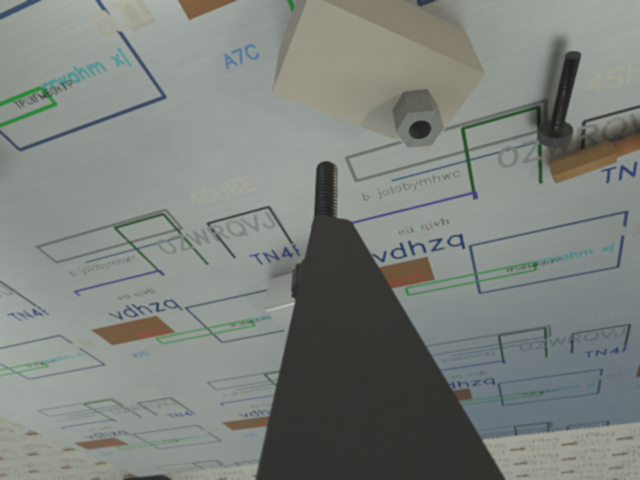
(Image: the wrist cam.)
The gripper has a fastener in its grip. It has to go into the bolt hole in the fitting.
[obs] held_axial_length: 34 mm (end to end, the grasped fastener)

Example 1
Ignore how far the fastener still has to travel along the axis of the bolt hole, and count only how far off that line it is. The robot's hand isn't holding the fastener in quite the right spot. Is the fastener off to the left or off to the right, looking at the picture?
It's off to the left.
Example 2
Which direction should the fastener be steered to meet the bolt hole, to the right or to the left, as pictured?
It should be steered to the right.
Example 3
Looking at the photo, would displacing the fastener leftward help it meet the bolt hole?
No
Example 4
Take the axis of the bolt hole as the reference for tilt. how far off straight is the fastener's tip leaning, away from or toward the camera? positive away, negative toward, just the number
-3.2°
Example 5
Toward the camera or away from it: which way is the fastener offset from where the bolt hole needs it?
Toward
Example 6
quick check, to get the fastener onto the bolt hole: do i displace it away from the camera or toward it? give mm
away from the camera, 14.7 mm
